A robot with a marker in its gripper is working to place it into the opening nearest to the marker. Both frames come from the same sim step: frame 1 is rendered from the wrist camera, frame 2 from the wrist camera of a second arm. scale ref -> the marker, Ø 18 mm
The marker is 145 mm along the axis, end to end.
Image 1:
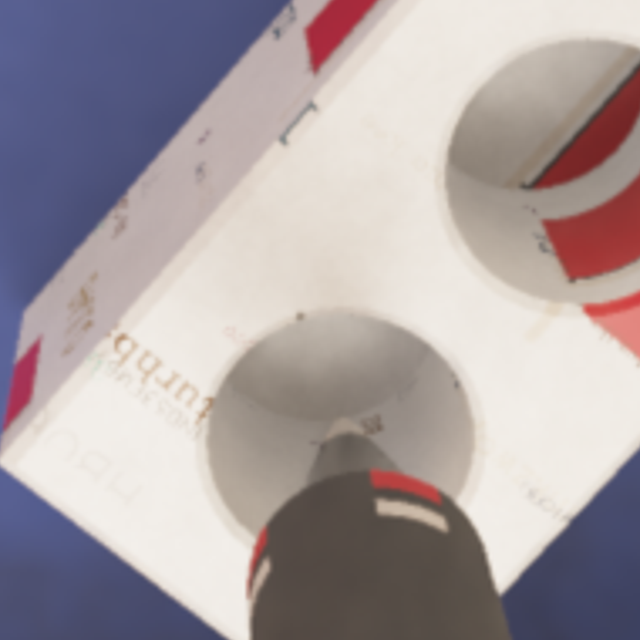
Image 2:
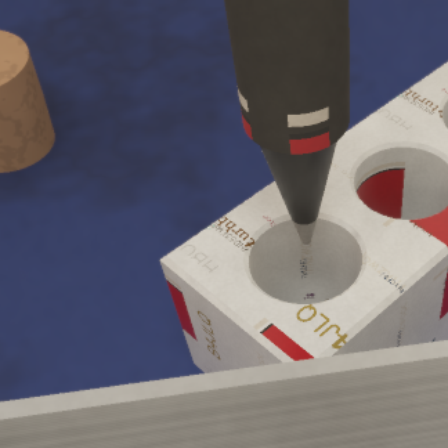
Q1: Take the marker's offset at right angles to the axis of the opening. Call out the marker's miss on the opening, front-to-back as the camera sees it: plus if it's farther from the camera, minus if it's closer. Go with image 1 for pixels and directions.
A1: -2 mm

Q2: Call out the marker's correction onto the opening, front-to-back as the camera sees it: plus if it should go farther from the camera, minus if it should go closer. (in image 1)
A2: +2 mm

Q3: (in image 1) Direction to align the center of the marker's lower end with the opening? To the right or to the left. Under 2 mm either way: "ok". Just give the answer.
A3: ok

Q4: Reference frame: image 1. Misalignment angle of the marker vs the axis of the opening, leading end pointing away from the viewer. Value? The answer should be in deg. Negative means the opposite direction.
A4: 0

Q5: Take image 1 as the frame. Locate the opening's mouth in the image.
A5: [341, 445]

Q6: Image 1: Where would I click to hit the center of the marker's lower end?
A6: [343, 427]

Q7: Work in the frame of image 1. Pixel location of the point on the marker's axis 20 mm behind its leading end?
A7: [359, 524]

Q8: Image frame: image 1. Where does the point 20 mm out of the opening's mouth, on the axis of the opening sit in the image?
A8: [356, 542]

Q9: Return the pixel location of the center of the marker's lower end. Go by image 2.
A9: [306, 241]

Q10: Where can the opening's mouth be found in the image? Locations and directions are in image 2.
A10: [305, 256]

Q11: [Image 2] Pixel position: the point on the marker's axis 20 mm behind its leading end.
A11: [300, 166]

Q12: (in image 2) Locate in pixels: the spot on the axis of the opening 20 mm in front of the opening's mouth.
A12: [299, 183]

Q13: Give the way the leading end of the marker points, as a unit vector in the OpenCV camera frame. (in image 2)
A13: [-0.03, 0.58, 0.82]

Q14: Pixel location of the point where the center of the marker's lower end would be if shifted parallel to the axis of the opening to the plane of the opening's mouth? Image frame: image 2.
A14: [306, 247]

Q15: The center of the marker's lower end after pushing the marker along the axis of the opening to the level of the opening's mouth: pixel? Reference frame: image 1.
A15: [342, 419]

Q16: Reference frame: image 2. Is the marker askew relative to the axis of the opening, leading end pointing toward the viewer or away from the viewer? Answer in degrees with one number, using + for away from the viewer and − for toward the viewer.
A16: 0
